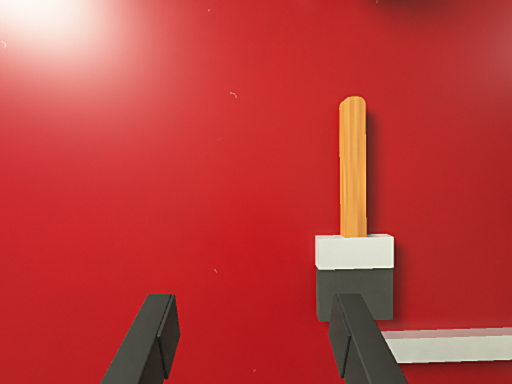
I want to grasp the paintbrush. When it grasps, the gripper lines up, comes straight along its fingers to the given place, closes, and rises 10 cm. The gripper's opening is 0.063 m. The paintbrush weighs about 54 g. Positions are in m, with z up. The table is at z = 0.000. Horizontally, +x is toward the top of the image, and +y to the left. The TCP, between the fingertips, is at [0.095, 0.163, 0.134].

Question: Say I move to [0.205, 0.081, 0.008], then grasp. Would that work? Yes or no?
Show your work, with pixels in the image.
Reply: Open fingertips: [315, 112] and [390, 112]
Their height above the table: 0.008 m
Way in: clear.
The fingers overlap it by 0.009 m from their tips.
Width at the pads: 0.018 m
Once gripped, the pads press on it head-on.
Weight: about 54 g
Center of mass: [353, 238]
The pads can hold that.
Answer: Yes

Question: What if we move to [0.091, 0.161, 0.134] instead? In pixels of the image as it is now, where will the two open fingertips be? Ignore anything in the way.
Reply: [184, 323] and [335, 322]

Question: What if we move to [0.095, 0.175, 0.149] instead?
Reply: [135, 334] and [309, 334]

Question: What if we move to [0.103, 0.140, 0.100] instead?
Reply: [238, 269] and [357, 269]

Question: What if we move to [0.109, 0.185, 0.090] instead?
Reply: [159, 253] and [271, 252]

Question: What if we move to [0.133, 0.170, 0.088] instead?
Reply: [187, 210] and [298, 210]

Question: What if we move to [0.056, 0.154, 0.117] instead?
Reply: [207, 375] and [338, 375]
